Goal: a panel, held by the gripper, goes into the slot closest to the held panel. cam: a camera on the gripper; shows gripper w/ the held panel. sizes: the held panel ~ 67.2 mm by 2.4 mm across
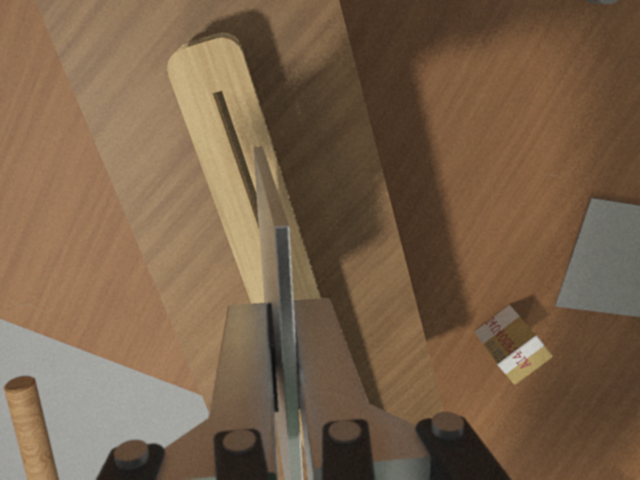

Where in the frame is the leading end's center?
[266, 267]

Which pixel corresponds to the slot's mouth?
[255, 203]

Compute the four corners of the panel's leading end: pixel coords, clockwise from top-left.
[253, 148], [262, 147], [277, 372], [269, 372]

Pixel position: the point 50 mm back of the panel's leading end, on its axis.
[283, 357]

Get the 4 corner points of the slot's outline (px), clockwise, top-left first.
[212, 93], [222, 90], [292, 299], [283, 302]

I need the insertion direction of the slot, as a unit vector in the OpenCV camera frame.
[-0.12, -0.35, 0.93]

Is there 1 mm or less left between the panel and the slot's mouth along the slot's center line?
no

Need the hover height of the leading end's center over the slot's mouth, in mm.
18.7 mm

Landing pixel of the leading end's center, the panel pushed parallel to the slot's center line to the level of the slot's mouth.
[263, 243]

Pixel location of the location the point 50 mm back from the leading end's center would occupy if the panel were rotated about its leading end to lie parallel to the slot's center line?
[276, 362]

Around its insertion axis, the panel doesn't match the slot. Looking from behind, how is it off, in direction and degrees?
Clockwise by 14.0°

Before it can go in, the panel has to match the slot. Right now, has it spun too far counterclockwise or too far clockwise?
clockwise

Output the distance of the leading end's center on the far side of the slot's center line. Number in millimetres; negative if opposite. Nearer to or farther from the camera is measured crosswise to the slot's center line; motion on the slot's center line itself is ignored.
12.7

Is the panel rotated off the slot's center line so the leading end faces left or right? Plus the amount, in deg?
left, 1.7 deg

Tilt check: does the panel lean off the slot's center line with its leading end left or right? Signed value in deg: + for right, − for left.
-1.7

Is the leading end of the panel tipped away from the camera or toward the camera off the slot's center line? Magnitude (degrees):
away, 0.9 deg
